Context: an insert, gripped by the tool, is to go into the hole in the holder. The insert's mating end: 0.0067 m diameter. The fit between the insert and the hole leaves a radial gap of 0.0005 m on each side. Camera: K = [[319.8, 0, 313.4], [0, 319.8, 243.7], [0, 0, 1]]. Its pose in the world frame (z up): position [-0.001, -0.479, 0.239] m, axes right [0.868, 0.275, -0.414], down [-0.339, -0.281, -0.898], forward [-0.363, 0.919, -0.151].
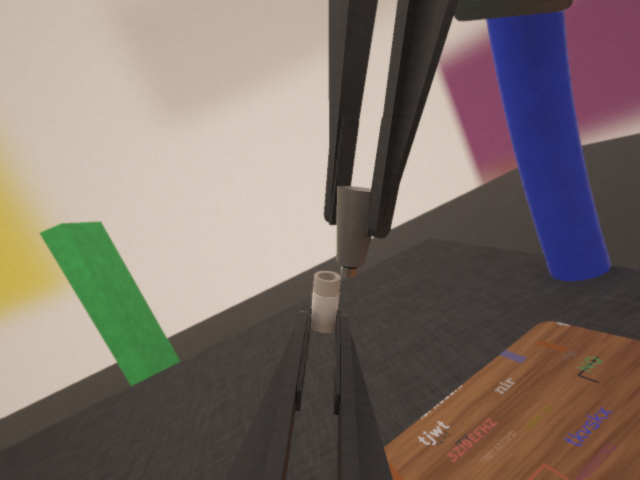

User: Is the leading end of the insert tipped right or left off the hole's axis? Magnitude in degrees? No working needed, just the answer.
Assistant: left, 1.6°
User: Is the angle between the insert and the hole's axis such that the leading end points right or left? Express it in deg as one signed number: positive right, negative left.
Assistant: -1.6
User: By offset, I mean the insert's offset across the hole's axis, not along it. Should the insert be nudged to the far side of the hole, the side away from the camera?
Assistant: No
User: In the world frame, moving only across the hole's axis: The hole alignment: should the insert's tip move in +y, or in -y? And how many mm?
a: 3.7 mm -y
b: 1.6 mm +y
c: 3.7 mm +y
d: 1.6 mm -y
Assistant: a
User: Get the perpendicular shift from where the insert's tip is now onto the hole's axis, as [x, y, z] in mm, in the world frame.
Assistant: [-7.0, -3.7, 4.0]
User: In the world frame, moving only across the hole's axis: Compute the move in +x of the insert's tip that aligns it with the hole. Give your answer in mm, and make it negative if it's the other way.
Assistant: -7.0
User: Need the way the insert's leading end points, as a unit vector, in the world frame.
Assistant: [-0.51, -0.06, -0.86]
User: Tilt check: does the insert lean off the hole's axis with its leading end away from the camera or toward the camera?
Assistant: toward
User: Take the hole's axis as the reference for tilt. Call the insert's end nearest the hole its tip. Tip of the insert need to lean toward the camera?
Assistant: No
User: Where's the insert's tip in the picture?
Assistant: (348,274)
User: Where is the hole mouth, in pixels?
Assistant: (327,276)
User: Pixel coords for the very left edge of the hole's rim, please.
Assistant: (318,275)
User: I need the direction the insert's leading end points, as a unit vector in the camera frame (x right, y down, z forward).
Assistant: [-0.10, 0.96, 0.26]
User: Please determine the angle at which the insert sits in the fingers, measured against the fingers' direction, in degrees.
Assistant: 0.0°
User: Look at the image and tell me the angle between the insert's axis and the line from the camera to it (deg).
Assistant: 70.1°
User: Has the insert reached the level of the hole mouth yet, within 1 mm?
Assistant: yes
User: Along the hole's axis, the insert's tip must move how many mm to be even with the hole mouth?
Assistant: 0.6 mm
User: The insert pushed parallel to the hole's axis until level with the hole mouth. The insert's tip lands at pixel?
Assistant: (348,276)
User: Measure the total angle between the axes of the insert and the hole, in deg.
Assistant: 3.4°
